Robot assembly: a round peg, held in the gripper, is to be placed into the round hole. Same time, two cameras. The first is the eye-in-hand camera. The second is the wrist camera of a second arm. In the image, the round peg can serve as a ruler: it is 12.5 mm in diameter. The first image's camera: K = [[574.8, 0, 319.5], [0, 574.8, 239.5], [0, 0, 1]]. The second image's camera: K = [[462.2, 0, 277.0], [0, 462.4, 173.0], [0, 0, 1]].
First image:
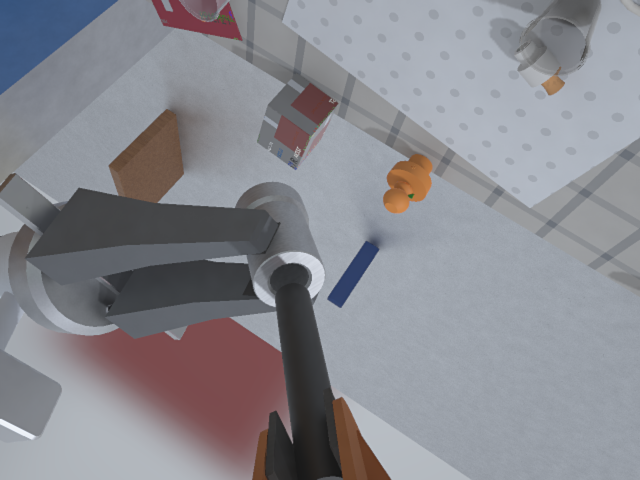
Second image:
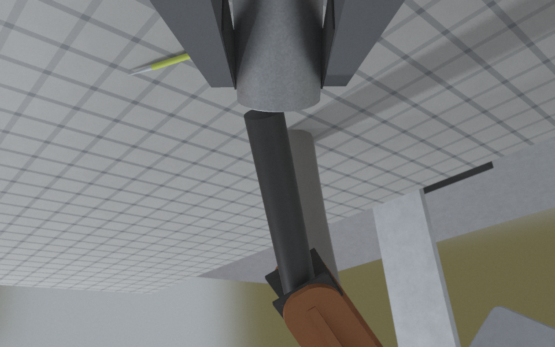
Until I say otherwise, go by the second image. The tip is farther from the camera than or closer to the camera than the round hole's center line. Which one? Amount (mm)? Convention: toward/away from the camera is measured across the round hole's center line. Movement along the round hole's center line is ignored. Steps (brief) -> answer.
The second image: tip at (263, 112), round hole at (278, 99)
The first image: tip at (292, 298), round hole at (290, 280)
Let g be the gap along the axis, d the offset away from the second image's camera, and s the offset to the right in the second image
s ≈ -4.8 mm
In the second image it looks 3.8 mm out along the axis: 0.96 g - 0.28 d = 3.8
In the first image it looks -0.9 mm across the axis (right is positive): 0.94 d - 0.33 s = -0.9
Solving: g = 3.2 mm, d = -2.6 mm
Answer: 2.6 mm closer
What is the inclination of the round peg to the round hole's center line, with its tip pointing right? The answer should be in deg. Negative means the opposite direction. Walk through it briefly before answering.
Tip at (263, 112)
50 mm back along its center line: (290, 245)
If it were straight, that would be at (266, 246)
The difference has a component of 24.4 px right
At about 2.81 px/mm, that's 24.4 / 2.81 = 8.7 mm
Its tail end leans asin(8.7 / 50) = 10° that way, so its tip points left
Answer: -10
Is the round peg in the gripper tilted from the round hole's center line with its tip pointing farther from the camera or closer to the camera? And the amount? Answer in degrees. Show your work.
Tip at (263, 112)
50 mm back along its center line: (290, 245)
If it were straight, that would be at (266, 246)
The difference has a component of 0.3 px closer to the camera
At about 1.62 px/mm, that's 0.3 / 1.62 = 0.2 mm
Its tail end leans asin(0.2 / 50) = 0° that way
Answer: 0°
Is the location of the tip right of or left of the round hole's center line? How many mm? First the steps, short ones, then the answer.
Tip at (263, 112), round hole at (278, 99)
Gap along the axis ≈ 3.1 mm
Pushed straight in, it lands at (263, 102)
Its miss has a component of 15.5 px left
Scale that way ≈ 3.24 px/mm
Offset = 15.5 / 3.24 = 4.8 mm
Answer: 4.8 mm left
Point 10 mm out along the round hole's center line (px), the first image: (295, 299)
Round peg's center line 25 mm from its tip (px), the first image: (300, 342)
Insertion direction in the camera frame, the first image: [-0.23, -0.57, 0.78]
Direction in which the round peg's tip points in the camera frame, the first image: [-0.14, -0.46, 0.88]
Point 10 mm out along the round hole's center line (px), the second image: (278, 129)
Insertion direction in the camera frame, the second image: [-0.01, -0.90, -0.43]
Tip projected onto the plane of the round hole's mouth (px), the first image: (290, 292)
